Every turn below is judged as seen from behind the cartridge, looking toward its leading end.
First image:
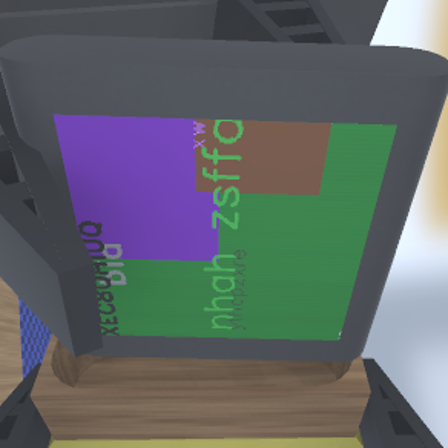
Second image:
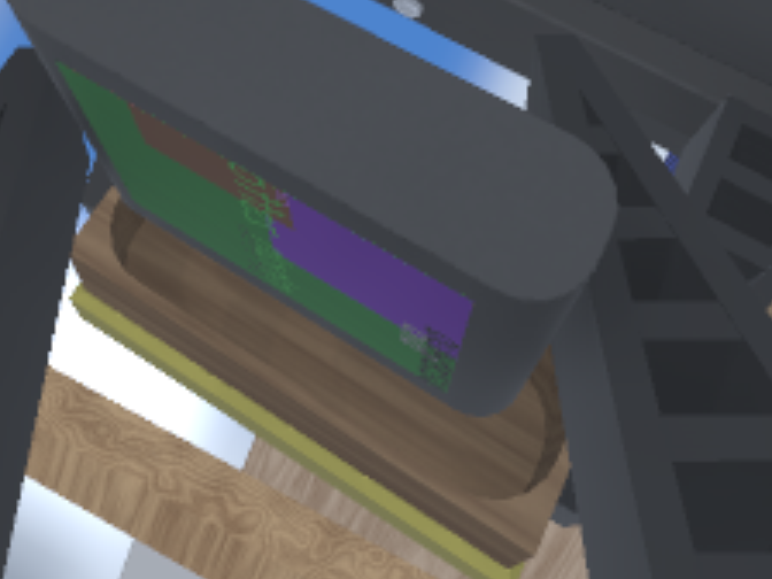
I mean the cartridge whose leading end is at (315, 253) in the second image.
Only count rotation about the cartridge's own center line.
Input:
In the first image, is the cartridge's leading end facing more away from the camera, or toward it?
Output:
away

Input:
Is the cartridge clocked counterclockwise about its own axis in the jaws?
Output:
no
